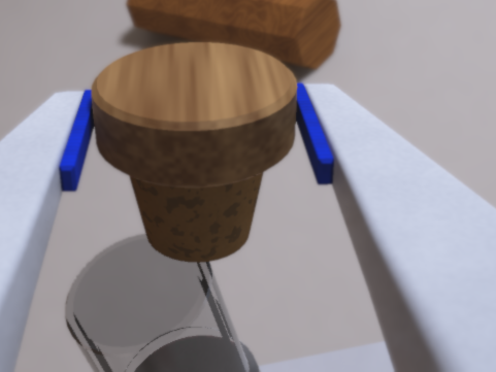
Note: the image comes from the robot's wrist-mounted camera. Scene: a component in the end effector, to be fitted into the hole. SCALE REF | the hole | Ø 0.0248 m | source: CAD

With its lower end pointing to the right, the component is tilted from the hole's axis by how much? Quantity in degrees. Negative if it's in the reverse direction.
-16

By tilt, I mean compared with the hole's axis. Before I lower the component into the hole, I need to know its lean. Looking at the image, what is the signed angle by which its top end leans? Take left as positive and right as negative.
-16°

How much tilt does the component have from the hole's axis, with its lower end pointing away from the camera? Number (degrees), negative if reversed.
-5

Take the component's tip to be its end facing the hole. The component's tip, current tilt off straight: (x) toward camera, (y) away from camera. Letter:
x

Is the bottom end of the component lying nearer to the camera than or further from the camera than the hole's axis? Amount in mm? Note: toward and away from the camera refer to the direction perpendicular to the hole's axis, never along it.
2.9 mm further

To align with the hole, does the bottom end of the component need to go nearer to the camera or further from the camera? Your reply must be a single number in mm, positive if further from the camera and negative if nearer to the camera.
-2.9

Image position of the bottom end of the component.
(197, 229)

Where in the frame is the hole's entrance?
(136, 288)

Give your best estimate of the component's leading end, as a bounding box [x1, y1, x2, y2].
[146, 201, 249, 262]

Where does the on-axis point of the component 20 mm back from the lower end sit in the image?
(195, 134)

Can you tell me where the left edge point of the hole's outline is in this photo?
(74, 316)

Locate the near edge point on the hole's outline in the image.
(155, 339)

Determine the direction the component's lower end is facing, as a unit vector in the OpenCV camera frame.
[0.04, 0.89, 0.46]

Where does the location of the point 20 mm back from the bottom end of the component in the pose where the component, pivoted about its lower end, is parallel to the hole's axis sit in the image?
(166, 148)

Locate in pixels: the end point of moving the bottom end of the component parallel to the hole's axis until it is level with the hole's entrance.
(204, 246)
